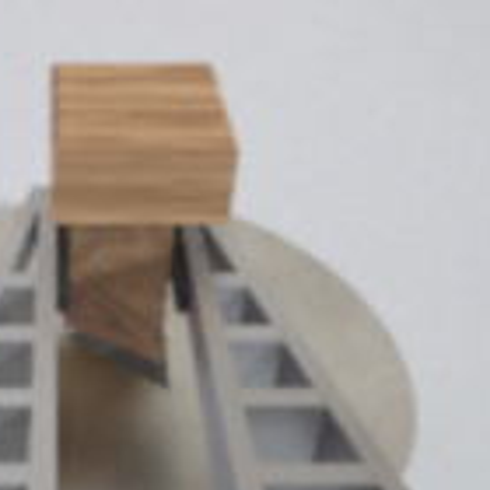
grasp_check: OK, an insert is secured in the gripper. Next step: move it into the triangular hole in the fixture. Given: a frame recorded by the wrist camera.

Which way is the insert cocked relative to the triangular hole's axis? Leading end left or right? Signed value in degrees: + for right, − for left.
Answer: +7
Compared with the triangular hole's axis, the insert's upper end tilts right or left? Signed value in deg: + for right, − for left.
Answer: -7
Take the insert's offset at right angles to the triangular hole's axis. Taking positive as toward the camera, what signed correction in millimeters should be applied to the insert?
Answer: +1.5 mm
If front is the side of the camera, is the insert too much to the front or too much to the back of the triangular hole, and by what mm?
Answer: Too much to the back, 1.5 mm.
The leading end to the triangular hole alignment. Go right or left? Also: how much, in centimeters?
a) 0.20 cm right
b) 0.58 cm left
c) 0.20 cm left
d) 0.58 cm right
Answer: a
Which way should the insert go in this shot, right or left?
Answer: It should go right.
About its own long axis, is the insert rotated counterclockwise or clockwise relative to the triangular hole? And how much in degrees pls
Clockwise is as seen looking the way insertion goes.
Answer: Counterclockwise, 2 degrees
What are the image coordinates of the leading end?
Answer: (124, 324)
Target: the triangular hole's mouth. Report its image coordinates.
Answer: (132, 343)
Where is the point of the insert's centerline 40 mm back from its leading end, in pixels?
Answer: (137, 119)
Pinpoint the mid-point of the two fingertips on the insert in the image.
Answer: (114, 198)
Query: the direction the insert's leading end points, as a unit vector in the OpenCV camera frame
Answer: [0.00, 0.81, 0.59]
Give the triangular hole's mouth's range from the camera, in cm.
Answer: 15.2 cm
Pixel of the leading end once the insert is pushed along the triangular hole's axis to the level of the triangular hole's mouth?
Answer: (122, 334)
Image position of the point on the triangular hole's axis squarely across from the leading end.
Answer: (134, 333)
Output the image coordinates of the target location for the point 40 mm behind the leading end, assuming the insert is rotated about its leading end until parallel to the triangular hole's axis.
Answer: (170, 121)
